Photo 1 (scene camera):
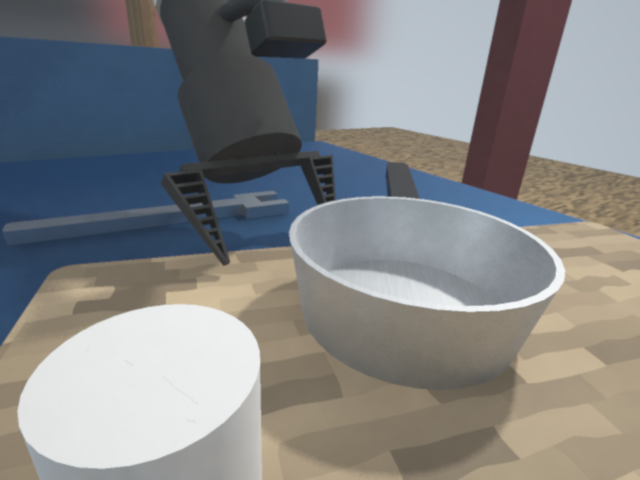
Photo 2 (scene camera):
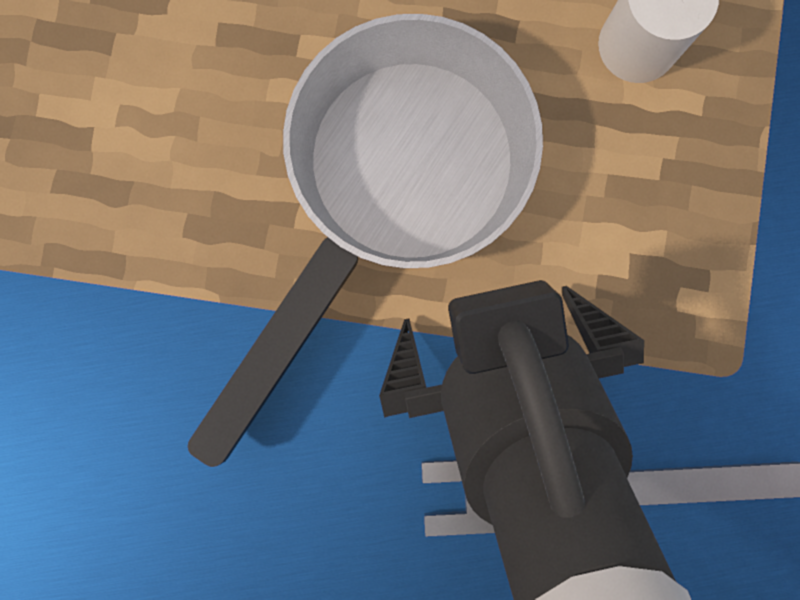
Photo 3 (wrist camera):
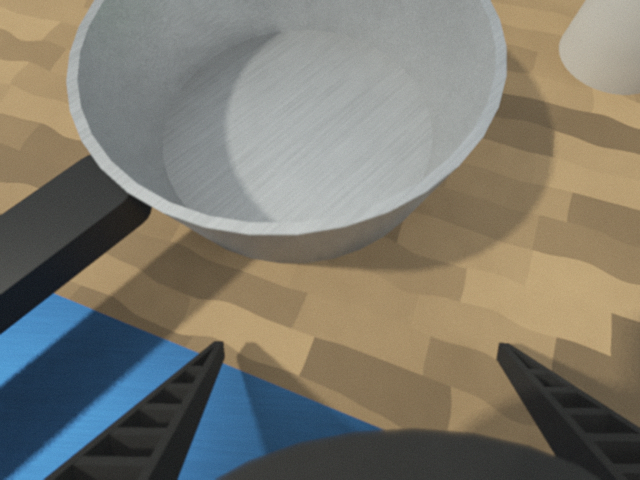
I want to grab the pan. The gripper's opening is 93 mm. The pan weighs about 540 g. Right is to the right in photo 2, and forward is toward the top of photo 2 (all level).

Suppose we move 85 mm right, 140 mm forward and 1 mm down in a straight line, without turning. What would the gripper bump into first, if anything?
The pan
